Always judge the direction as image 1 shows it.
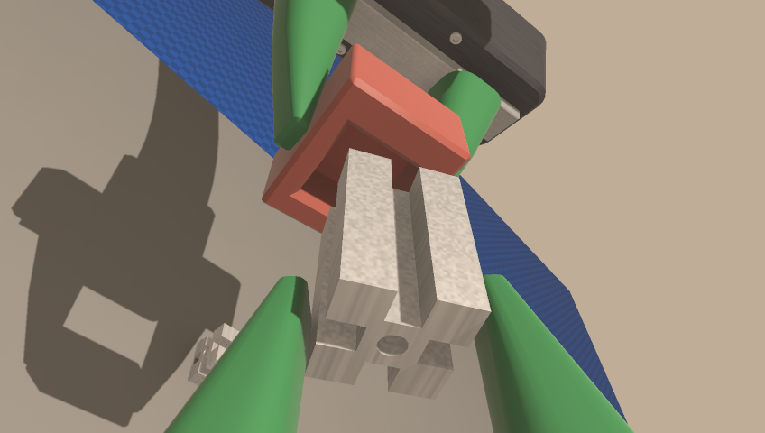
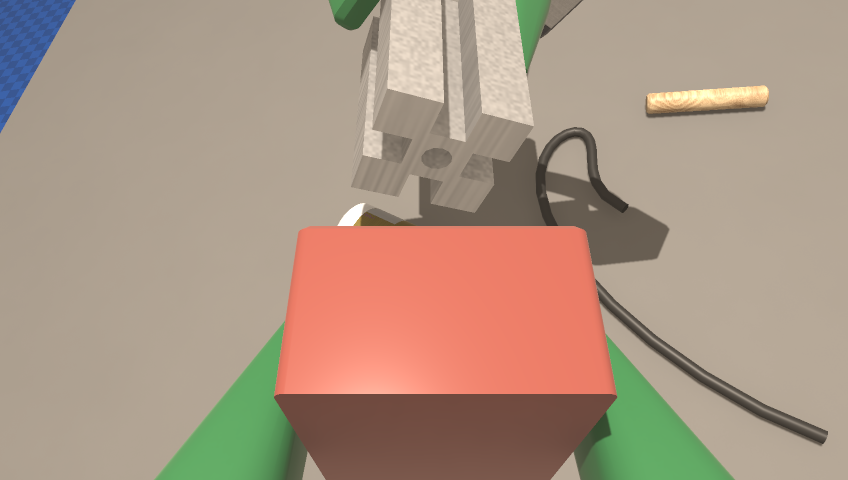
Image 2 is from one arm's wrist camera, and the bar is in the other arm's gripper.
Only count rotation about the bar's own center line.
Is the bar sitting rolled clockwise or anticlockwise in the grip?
Clockwise
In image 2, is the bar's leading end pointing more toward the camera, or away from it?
Toward
